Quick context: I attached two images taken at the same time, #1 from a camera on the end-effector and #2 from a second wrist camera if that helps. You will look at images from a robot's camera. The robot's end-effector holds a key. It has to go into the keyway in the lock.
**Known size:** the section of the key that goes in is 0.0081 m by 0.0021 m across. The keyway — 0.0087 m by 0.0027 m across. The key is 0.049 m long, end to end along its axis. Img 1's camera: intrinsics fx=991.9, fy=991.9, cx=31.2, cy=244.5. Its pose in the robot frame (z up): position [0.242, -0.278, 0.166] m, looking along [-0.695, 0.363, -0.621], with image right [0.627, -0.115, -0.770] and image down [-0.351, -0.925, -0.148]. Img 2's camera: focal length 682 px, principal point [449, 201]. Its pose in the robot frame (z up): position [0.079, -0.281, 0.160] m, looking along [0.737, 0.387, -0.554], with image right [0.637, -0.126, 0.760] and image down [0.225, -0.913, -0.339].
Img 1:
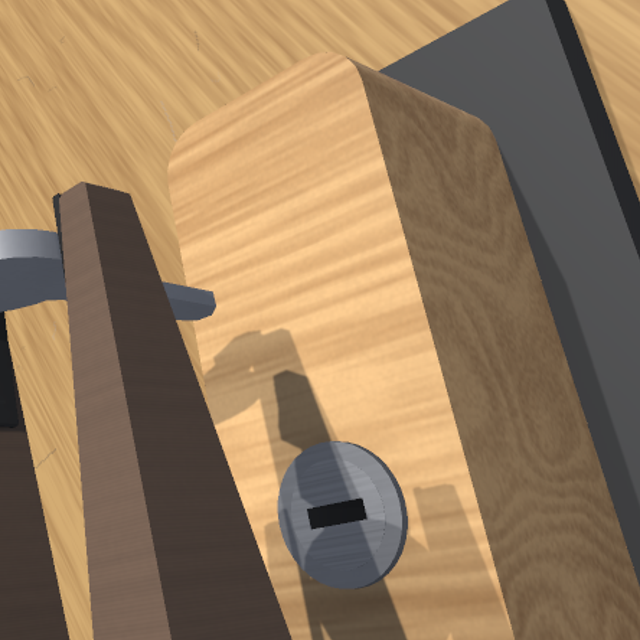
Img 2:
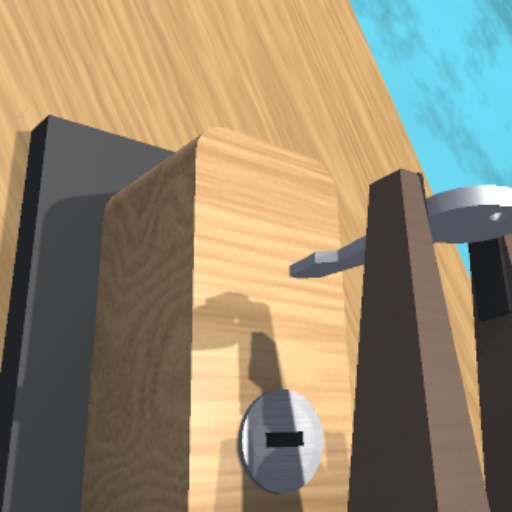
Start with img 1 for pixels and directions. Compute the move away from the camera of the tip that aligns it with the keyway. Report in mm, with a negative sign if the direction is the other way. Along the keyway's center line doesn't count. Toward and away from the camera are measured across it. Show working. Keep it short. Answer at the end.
Img 1: tip at [202, 310], keyway at [336, 513]
Img 2: tip at [293, 272], keyway at [284, 439]
Let g be the gap along the axis, d the offset away from img 1's camera, and s the offset downward in img 1
s ≈ -25.7 mm
In img 1 it looks 14.6 mm out along the axis: 0.56 g + 0.82 d + 0.14 s = 14.6
In img 2 it looks 6.0 mm out along the axis: 0.62 g - 0.71 d - 0.34 s = 6.0
Solving: g = 11.8 mm, d = 14.1 mm
Answer: -14.1
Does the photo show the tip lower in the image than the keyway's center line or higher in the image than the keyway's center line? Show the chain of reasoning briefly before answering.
Tip at [202, 310], keyway at [336, 513]
Gap along the axis ≈ 12.0 mm
Pushed straight in, it lands at [257, 319]
Its miss has a component of 188.0 px up in the image
Scale that way ≈ 7.31 px/mm
Offset = 188.0 / 7.31 = 25.7 mm
Answer: higher
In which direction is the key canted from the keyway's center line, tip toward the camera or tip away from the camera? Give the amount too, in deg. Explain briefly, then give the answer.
If it were straight, the key would be seen about 41° from end-on
It's seen about 35° from end-on
Its back end leans 41 - 35 = 6° toward the camera, so its tip points away from the camera
Answer: 6 degrees away
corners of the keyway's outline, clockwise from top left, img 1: [306, 508], [362, 497], [367, 519], [311, 529]
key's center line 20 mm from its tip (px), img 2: [376, 246]
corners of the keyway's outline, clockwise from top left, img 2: [265, 432], [303, 431], [303, 446], [265, 448]
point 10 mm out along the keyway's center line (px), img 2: [319, 431]
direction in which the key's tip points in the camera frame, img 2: [-0.83, 0.28, 0.49]
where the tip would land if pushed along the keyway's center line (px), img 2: [255, 289]
